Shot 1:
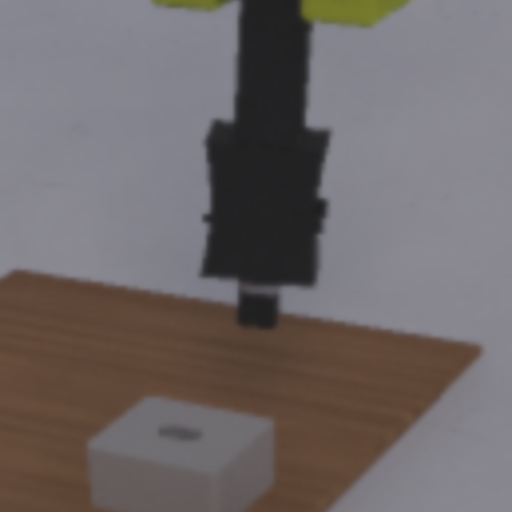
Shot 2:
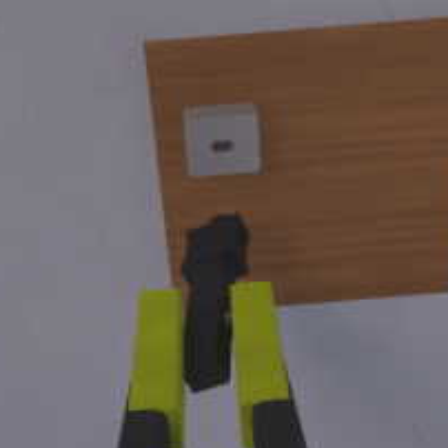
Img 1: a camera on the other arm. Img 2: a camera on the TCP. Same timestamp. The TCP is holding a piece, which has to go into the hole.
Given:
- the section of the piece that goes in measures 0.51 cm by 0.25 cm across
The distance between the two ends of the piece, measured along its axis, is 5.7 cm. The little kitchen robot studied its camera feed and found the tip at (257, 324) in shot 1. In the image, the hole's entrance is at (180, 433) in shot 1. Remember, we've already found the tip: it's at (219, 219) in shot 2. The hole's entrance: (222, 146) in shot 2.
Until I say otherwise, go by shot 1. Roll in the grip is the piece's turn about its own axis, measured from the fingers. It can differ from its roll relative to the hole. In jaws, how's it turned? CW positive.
-21°
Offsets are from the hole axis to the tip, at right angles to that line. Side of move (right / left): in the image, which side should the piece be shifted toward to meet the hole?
Left
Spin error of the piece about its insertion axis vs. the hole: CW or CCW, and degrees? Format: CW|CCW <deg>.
CCW 21
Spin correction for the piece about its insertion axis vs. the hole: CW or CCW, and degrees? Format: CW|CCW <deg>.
CW 21
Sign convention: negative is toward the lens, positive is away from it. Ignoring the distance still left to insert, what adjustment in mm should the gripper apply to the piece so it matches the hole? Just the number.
-12.7
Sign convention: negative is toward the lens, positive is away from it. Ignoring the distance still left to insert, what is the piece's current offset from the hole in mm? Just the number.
12.7
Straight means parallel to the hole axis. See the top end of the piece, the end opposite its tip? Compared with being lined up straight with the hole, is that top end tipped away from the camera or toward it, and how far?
Toward the camera, 3 degrees.
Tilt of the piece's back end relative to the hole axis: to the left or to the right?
Right
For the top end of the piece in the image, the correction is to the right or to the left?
left
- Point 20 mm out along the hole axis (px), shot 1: (169, 266)
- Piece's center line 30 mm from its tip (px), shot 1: (273, 66)
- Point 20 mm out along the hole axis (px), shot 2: (227, 184)
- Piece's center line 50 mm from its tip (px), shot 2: (206, 351)
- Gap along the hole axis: 7.7 mm
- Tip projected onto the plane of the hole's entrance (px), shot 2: (218, 204)
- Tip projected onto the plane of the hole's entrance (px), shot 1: (259, 383)
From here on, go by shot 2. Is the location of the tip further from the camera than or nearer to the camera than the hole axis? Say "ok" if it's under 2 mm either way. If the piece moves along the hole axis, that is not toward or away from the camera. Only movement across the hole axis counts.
Further
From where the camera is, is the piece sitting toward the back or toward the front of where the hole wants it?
back
